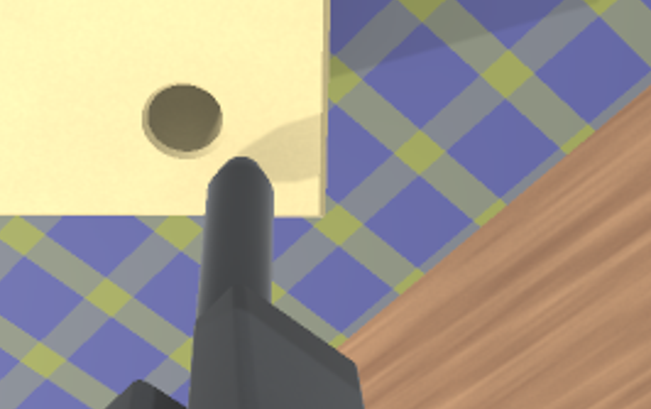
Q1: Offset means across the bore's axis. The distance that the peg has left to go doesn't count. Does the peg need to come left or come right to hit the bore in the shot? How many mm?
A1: Left, 8.8 mm
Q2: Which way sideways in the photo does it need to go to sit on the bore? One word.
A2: left
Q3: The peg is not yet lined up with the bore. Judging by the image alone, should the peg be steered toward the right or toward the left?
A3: Toward the left
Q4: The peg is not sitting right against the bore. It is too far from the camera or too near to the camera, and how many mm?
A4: Too far from the camera, by 6.8 mm.
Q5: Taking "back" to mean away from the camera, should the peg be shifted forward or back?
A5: forward
